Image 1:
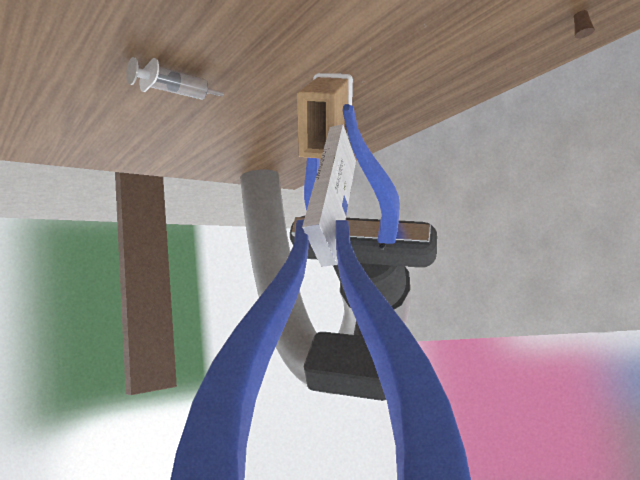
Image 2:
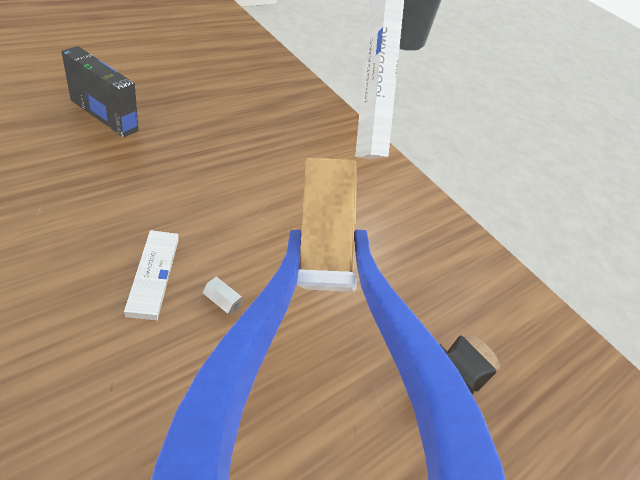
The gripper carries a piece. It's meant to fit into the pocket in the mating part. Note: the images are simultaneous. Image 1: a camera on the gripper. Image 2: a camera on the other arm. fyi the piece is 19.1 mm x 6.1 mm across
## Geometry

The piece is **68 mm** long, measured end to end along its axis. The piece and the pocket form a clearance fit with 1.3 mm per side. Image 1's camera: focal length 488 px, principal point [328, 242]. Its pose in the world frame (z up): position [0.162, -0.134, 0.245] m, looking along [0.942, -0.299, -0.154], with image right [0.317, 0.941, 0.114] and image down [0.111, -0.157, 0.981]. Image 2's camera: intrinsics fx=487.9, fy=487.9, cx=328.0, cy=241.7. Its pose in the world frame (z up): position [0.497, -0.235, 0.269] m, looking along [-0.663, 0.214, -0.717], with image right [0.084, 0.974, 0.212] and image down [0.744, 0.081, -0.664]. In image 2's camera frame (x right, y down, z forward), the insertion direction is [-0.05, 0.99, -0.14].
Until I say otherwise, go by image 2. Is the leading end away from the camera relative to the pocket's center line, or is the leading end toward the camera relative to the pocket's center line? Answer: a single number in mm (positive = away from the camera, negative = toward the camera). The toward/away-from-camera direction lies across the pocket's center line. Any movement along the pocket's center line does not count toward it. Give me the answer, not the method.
-6.5
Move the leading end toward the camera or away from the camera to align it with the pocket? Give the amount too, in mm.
6.5 mm away
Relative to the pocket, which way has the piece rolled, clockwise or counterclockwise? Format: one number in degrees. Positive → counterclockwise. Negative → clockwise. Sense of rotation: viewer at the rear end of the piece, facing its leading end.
+17
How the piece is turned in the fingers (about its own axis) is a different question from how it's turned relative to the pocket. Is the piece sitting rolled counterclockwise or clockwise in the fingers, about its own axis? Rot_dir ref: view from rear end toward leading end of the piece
Counterclockwise
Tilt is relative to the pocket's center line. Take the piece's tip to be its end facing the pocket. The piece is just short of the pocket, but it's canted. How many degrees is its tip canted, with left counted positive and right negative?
+3°
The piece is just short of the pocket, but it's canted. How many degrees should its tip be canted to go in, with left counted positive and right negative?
-3°
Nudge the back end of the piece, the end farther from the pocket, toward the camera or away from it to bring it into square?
Away from it
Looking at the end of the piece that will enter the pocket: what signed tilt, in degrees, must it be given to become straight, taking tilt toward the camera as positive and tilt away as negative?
14°
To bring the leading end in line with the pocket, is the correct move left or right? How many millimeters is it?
13.1 mm left
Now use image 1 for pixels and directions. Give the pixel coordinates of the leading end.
[343, 144]
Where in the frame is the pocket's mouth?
[315, 126]
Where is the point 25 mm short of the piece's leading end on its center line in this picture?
[336, 176]
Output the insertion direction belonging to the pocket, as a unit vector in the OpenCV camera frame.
[0.20, -0.46, 0.86]
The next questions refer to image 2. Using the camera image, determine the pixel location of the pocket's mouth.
[333, 171]
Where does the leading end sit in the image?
[370, 157]
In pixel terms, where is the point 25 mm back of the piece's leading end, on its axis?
[378, 83]
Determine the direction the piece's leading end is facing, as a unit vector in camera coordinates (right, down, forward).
[-0.09, 0.99, 0.10]
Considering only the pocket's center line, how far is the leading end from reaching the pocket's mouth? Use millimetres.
3.7 mm
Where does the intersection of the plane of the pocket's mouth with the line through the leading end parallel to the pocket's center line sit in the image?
[370, 167]
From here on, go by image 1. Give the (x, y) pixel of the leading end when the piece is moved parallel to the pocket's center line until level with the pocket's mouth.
[344, 141]
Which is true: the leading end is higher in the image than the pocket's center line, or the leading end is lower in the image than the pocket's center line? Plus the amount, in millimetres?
6.2 mm lower
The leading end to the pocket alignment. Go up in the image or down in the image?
Up
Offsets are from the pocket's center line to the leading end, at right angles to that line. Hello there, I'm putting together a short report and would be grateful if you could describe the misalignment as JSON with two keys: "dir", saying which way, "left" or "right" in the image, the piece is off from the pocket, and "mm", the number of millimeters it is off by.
{"dir": "right", "mm": 13.3}
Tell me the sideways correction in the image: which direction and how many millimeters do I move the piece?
Left, 13.3 mm
